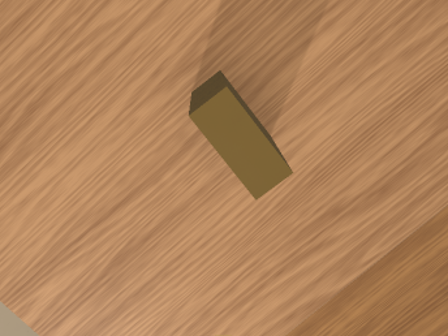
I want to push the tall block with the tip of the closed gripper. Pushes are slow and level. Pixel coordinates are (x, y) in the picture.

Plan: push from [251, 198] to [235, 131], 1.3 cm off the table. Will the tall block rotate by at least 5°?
No
